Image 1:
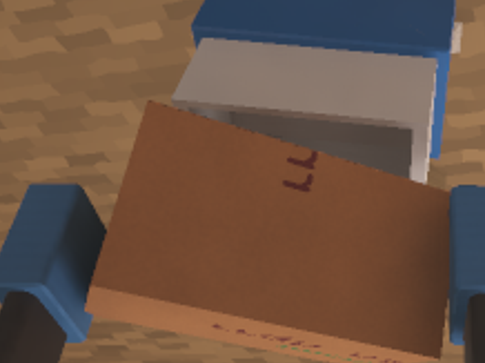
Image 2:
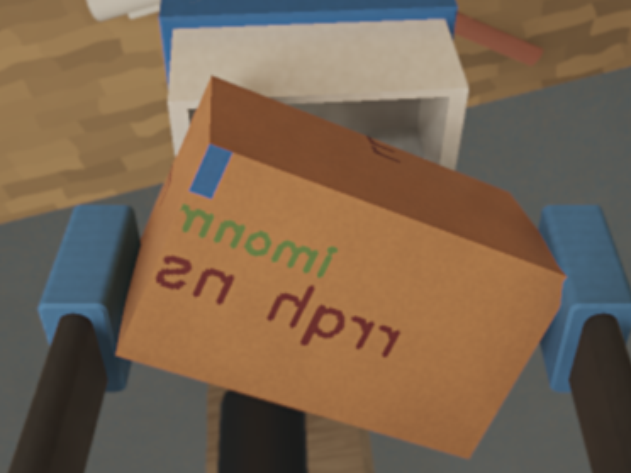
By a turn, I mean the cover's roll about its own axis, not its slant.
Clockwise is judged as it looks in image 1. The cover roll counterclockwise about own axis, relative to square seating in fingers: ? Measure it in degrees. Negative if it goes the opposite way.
-25
